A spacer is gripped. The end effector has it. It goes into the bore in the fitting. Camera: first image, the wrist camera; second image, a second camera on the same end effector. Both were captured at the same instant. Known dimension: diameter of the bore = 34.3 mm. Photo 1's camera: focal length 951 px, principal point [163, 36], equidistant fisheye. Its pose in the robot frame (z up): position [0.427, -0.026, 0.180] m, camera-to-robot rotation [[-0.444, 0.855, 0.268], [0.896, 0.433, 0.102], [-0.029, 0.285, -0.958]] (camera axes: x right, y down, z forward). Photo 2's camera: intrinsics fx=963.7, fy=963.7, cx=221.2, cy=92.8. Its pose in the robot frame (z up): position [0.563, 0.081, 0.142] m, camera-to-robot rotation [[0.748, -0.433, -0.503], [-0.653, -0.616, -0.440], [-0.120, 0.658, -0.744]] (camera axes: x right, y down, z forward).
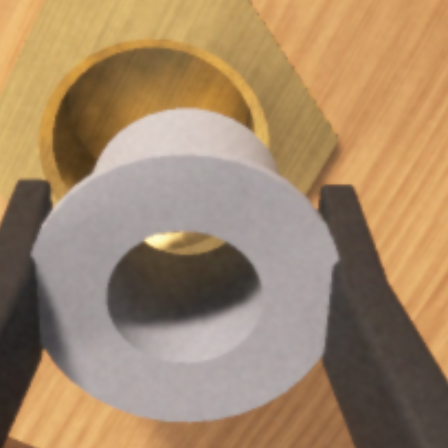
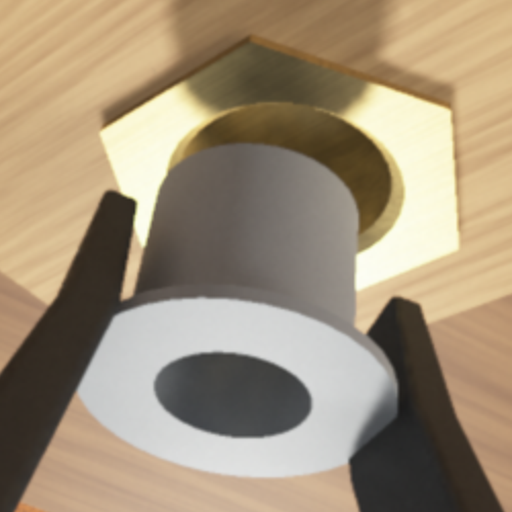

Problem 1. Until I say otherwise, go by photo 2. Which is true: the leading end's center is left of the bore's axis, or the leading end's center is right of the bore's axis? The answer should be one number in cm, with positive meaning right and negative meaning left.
-0.4
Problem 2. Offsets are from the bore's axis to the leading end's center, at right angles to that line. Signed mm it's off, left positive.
4 mm
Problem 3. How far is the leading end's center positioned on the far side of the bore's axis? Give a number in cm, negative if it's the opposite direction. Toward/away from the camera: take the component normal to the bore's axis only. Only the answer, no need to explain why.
-0.5
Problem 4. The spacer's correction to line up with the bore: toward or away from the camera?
Away
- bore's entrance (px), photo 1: [153, 149]
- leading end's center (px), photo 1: [186, 198]
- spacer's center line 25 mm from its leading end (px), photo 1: [184, 280]
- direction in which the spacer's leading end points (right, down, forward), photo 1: [0.03, -0.28, 0.96]
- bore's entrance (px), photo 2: [283, 192]
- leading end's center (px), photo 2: [255, 216]
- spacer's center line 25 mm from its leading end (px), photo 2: [236, 363]
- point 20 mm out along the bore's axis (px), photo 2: [273, 293]
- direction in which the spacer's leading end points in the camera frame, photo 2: [0.12, -0.66, 0.74]
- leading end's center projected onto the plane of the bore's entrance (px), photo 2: [261, 165]
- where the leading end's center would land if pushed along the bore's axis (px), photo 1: [186, 170]
